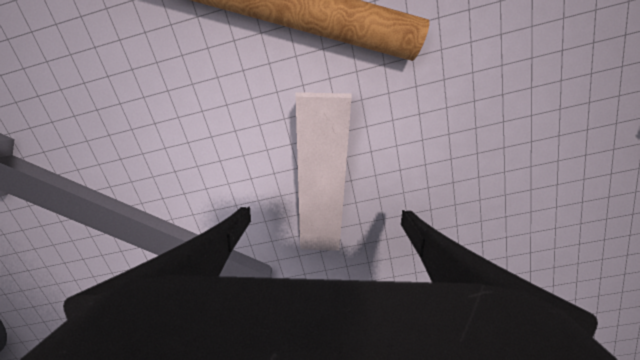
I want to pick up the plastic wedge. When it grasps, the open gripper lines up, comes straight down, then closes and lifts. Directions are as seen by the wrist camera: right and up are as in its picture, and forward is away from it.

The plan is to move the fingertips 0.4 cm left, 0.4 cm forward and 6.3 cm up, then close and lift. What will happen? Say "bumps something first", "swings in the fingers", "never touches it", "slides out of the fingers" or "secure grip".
secure grip

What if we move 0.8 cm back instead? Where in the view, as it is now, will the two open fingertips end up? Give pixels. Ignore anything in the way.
(246, 215) and (406, 219)
